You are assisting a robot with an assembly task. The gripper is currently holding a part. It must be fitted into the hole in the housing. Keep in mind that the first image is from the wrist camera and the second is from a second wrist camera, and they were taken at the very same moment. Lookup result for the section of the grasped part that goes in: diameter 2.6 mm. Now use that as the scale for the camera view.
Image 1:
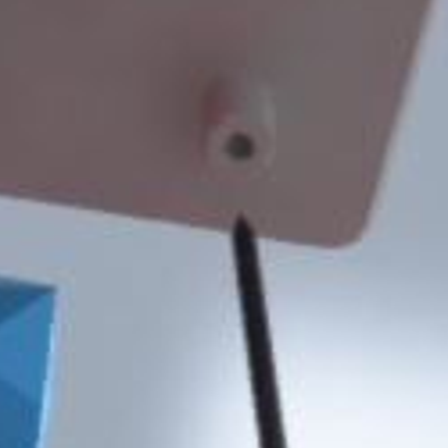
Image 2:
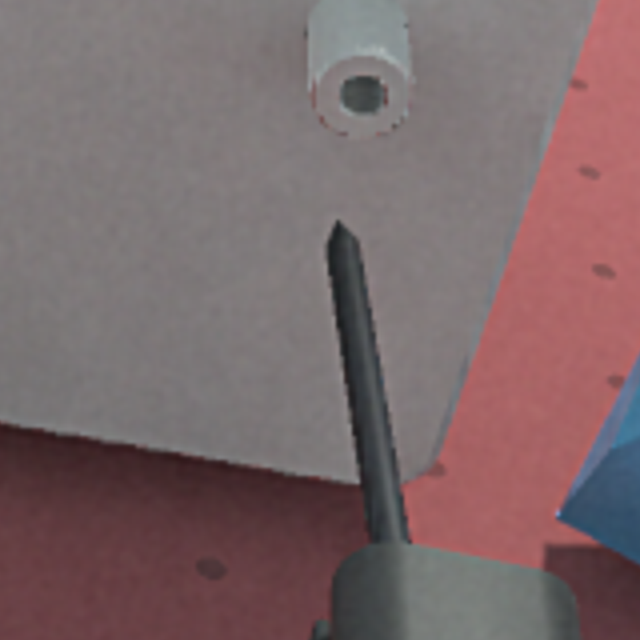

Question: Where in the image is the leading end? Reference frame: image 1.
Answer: (240,215)
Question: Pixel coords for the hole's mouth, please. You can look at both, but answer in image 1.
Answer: (238,148)
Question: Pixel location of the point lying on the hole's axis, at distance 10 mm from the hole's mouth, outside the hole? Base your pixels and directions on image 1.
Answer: (238,193)
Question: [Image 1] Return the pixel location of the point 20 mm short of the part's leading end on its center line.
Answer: (256,330)
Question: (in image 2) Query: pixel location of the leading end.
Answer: (338,222)
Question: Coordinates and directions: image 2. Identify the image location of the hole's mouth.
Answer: (362,96)
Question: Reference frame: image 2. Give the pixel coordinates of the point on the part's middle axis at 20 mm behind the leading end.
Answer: (361,364)
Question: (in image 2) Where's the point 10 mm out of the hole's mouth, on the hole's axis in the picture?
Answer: (368,161)
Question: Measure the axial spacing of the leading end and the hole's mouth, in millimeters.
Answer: 19.0
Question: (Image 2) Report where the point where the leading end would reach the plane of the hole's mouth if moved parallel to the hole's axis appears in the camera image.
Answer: (329,93)
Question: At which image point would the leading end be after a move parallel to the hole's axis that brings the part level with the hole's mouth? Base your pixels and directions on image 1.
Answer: (240,128)
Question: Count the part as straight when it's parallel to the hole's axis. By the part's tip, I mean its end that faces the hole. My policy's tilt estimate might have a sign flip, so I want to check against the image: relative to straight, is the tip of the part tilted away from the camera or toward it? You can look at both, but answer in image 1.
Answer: The tip is tilted toward the camera.
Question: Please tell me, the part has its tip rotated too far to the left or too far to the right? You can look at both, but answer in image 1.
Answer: Too far to the left.
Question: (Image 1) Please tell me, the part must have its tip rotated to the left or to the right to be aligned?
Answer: To the right.
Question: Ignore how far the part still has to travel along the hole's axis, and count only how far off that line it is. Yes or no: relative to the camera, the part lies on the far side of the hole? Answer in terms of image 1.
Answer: No
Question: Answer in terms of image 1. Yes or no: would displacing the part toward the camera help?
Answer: No
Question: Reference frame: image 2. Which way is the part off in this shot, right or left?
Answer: It's off to the left.
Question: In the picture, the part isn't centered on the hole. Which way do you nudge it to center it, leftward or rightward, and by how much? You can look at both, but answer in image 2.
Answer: Rightward, 2.7 mm
